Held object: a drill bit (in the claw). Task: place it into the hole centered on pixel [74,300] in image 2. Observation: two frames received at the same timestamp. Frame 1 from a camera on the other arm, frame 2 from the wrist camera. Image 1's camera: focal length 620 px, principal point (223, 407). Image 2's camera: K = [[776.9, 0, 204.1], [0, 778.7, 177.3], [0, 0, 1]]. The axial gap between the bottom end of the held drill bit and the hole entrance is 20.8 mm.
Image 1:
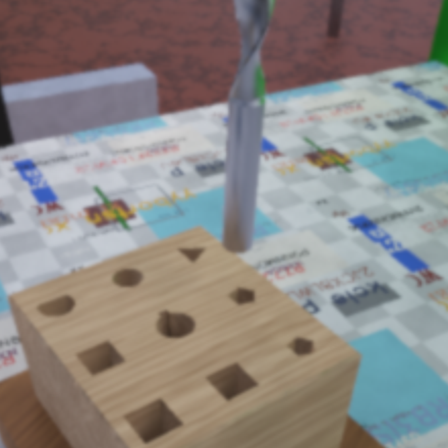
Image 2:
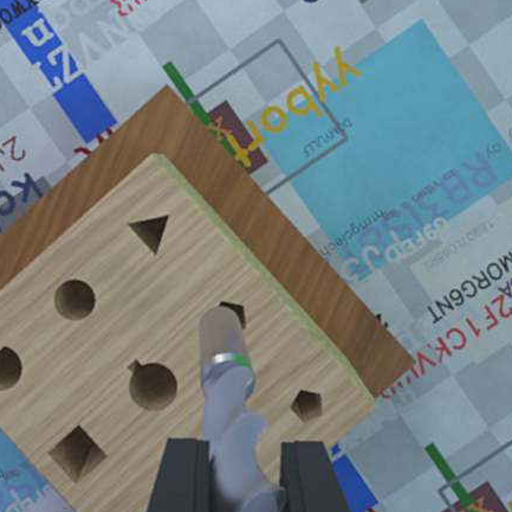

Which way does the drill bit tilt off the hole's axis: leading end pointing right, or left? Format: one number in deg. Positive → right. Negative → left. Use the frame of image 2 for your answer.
-1

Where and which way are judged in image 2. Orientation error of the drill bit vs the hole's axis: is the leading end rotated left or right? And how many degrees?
1 degree left

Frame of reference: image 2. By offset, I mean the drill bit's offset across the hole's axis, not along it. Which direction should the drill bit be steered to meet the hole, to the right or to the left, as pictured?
It should be steered to the left.

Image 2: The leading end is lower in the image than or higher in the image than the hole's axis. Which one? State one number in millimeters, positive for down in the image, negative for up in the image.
3.4

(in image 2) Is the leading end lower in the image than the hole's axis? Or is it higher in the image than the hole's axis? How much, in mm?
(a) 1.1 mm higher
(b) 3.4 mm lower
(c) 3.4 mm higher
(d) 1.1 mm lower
b
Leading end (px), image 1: (237, 246)
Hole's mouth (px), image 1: (127, 277)
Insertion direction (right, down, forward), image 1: [-0.02, 0.67, 0.74]
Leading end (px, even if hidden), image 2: (219, 326)
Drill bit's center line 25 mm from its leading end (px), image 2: (222, 347)
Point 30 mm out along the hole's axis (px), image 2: (55, 320)
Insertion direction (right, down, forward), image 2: [0.01, -0.03, 1.00]
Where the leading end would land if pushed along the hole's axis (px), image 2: (218, 311)
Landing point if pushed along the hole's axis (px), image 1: (235, 291)
